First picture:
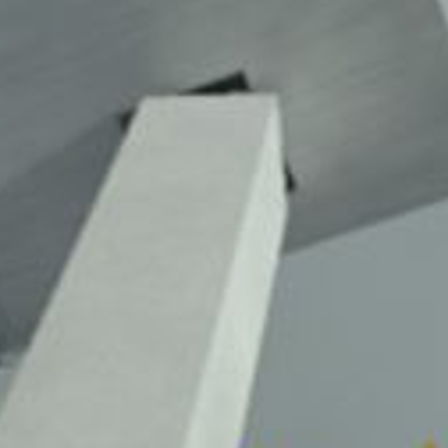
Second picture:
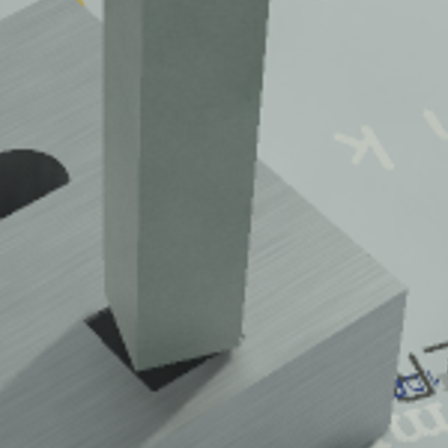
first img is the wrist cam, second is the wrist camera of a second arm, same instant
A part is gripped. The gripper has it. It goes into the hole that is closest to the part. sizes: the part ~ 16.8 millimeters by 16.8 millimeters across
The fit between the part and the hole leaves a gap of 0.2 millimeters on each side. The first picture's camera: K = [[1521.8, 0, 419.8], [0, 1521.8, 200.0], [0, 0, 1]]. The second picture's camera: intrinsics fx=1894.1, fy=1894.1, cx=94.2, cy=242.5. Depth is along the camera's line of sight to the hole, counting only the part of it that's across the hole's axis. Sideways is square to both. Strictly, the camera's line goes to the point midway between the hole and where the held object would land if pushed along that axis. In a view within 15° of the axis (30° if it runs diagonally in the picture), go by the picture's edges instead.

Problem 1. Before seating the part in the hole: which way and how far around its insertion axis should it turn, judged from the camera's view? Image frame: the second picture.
counterclockwise 19.6°
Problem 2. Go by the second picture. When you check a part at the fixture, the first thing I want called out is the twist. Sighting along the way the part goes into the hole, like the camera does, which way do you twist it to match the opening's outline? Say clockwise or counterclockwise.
counterclockwise
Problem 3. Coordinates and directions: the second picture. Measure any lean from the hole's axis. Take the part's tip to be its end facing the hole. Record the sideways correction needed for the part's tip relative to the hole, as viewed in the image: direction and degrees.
Right, 1.8°
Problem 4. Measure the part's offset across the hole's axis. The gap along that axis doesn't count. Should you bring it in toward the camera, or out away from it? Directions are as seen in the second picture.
In toward the camera
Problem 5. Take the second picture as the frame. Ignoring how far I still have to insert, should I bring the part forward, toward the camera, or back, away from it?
I should bring it forward.
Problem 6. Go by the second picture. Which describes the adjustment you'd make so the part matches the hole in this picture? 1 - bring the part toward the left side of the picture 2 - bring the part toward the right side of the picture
1
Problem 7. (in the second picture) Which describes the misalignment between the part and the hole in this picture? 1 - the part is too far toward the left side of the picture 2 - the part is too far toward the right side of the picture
2
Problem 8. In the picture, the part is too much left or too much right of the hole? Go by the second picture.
Too much right
